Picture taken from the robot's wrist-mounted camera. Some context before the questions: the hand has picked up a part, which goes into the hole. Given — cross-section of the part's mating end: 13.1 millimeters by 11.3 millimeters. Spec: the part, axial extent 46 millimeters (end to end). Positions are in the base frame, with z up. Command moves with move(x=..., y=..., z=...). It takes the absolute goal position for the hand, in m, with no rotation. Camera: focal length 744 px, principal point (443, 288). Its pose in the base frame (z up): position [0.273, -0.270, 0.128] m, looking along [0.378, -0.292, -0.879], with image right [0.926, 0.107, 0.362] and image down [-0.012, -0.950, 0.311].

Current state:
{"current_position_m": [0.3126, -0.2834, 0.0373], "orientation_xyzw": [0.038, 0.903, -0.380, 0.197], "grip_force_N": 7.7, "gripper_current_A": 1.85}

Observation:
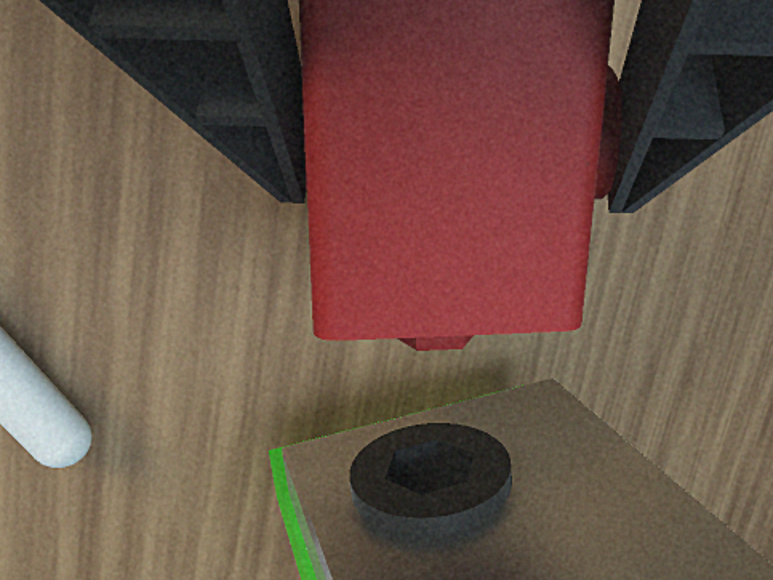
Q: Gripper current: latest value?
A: 1.85 A
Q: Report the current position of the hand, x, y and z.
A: [0.3126, -0.2834, 0.0373]
